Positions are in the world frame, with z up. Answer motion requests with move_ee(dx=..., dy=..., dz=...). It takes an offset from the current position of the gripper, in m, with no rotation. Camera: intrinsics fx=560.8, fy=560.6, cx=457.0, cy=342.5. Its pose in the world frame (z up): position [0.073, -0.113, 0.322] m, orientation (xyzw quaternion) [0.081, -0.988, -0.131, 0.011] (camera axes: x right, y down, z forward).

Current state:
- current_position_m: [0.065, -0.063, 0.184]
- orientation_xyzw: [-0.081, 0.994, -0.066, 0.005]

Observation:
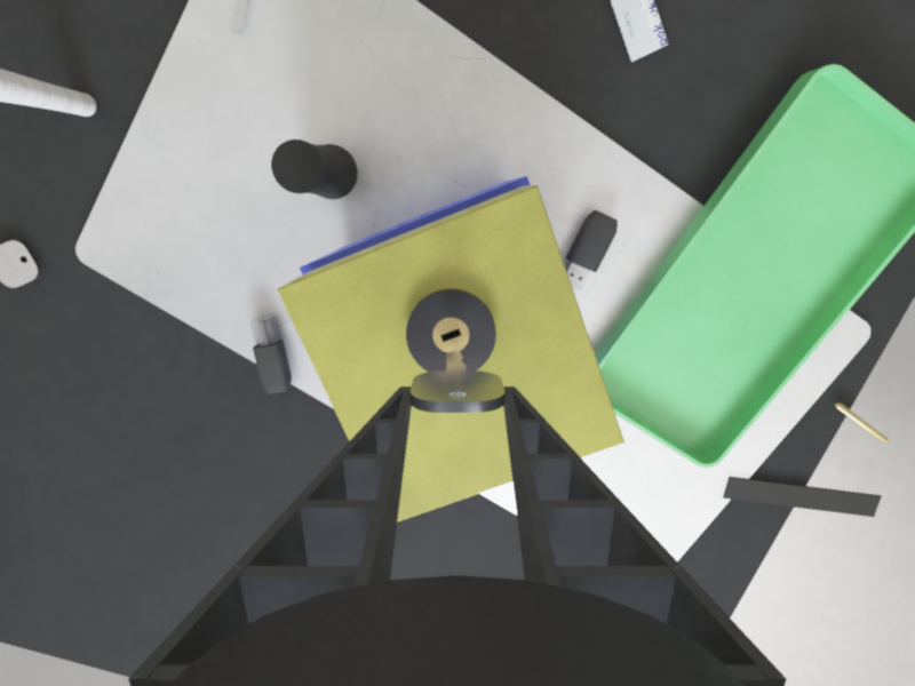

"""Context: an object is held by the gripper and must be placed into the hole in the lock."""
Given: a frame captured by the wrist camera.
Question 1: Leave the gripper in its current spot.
move_ee(dx=0.000, dy=0.000, dz=0.000)
